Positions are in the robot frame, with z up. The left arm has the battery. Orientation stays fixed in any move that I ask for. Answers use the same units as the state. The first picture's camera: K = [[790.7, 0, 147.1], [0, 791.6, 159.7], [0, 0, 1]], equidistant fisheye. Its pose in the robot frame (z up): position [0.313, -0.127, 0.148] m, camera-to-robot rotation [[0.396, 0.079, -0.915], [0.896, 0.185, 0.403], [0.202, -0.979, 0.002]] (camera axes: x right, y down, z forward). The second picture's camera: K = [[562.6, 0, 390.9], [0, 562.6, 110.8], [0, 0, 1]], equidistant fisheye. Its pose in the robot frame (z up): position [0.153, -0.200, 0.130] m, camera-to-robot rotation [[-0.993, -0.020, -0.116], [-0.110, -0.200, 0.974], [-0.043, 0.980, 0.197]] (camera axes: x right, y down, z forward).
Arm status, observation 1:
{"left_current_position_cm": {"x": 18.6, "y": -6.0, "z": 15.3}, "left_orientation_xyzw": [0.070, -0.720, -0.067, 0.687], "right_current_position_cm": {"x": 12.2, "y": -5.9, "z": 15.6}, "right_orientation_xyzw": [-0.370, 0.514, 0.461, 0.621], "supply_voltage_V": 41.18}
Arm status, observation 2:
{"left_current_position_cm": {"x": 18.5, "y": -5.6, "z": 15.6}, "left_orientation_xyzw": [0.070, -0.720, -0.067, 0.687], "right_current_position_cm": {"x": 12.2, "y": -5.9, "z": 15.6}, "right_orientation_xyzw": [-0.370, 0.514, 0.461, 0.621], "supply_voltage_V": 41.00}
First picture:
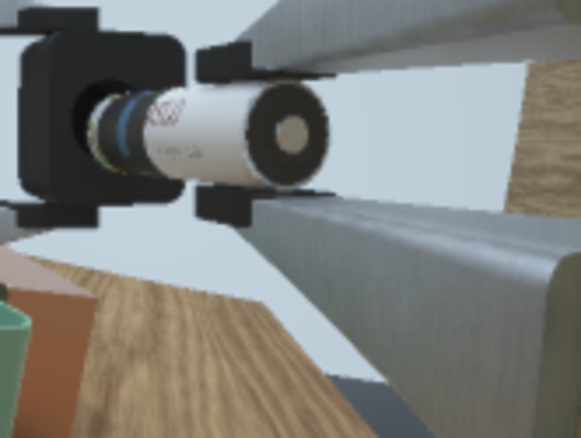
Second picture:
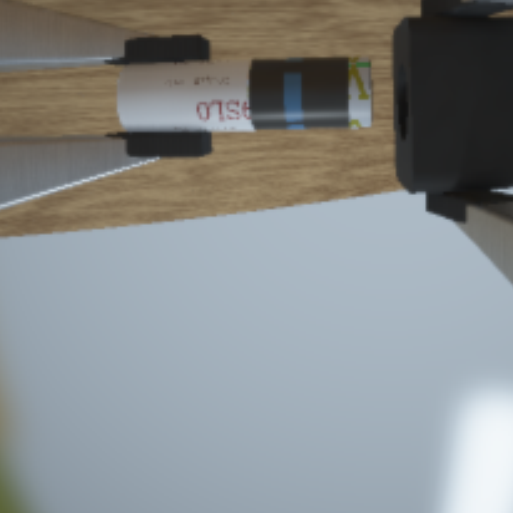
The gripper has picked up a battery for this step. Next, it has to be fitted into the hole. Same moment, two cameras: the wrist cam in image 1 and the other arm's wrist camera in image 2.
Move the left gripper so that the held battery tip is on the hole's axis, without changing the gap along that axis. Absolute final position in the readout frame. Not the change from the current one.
{"x": 18.5, "y": -5.7, "z": 15.9}
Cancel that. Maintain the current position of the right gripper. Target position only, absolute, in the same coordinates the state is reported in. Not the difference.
{"x": 12.2, "y": -5.9, "z": 15.6}
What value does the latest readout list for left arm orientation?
[0.070, -0.720, -0.067, 0.687]
